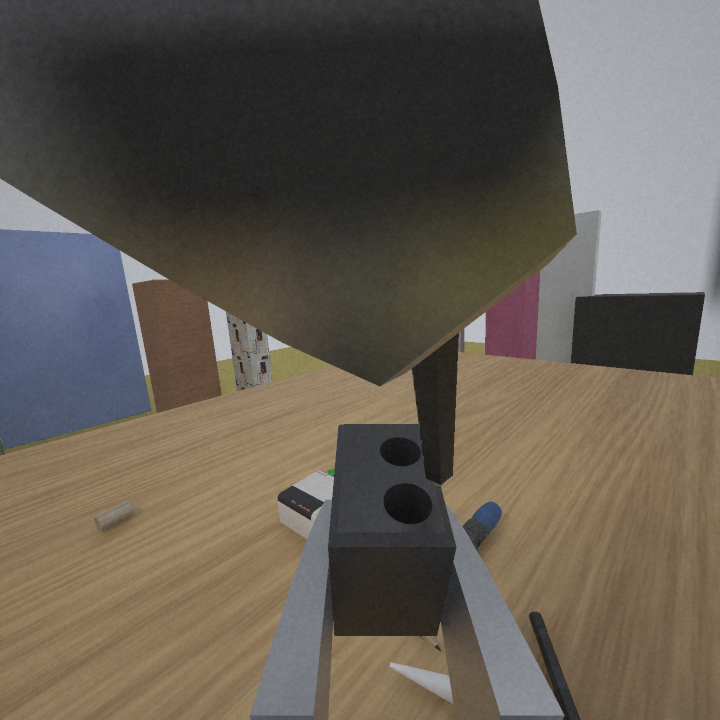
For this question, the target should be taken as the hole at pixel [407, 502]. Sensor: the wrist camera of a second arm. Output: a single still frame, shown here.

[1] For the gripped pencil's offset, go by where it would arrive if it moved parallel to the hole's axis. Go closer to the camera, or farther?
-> Closer.
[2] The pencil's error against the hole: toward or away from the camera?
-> Away
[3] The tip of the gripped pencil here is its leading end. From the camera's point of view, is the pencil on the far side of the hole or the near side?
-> The far side
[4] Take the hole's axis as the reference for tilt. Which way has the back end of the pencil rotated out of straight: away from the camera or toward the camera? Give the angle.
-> Toward the camera, 24°
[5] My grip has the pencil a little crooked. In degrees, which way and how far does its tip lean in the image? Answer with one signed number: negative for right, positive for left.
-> -5°
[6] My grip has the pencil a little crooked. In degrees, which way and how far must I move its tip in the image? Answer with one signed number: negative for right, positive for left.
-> 5°
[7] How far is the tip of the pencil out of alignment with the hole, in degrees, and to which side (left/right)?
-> 5 degrees, right
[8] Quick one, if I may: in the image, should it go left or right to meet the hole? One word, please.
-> left
